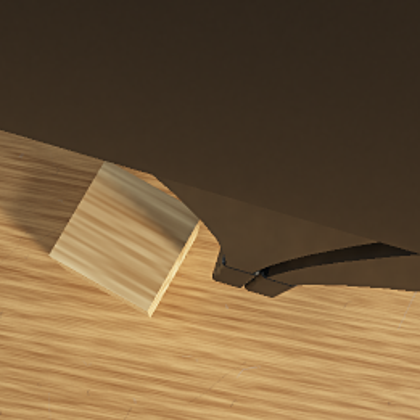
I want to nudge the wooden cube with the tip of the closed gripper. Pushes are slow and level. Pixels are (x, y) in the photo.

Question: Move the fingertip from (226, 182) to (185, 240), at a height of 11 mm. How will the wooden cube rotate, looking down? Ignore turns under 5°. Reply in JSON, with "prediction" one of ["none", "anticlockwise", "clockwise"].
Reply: {"prediction": "clockwise"}
